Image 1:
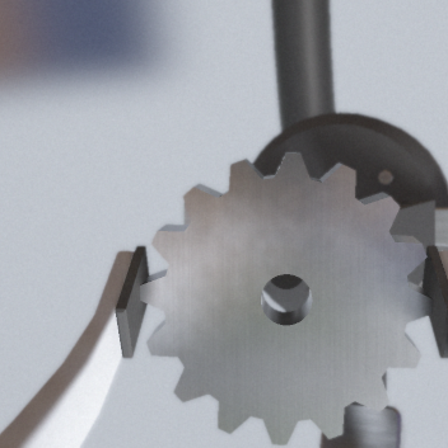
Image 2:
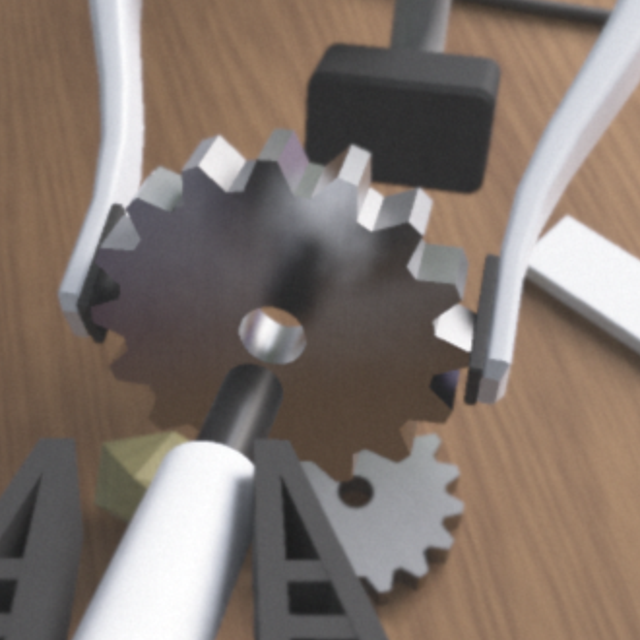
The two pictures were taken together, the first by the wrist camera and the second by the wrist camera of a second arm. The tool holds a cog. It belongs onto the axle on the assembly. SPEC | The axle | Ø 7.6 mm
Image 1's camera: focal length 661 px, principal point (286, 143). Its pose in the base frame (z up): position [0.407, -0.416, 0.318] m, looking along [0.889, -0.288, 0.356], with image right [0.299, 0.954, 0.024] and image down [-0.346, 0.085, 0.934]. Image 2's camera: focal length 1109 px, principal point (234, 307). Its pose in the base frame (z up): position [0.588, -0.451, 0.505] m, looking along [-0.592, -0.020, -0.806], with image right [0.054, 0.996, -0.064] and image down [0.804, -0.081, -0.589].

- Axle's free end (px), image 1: (286, 270)
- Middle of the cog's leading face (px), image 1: (286, 288)
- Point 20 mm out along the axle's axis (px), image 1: (286, 291)
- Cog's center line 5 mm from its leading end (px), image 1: (286, 294)
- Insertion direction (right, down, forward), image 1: [0.00, 0.02, 1.00]
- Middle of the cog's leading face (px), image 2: (272, 336)
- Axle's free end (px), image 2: (253, 389)
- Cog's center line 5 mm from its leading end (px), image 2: (281, 315)
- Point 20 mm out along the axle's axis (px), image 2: (289, 305)
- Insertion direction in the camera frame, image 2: [-0.26, 0.52, -0.82]
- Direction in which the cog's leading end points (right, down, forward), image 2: [-0.26, 0.54, -0.80]
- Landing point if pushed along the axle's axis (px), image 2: (253, 379)
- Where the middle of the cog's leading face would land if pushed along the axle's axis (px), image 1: (286, 277)
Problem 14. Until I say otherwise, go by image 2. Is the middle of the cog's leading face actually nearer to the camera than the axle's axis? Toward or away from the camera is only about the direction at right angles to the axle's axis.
Yes
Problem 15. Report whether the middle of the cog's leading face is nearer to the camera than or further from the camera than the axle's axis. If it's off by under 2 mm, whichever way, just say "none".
none
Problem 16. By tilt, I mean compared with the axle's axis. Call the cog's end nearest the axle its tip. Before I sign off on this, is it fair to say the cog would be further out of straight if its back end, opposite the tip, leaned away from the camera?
No
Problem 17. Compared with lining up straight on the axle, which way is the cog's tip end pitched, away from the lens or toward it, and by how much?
Away from the lens, 1.5°
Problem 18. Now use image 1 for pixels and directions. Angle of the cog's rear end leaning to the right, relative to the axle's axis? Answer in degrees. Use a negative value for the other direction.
0.1
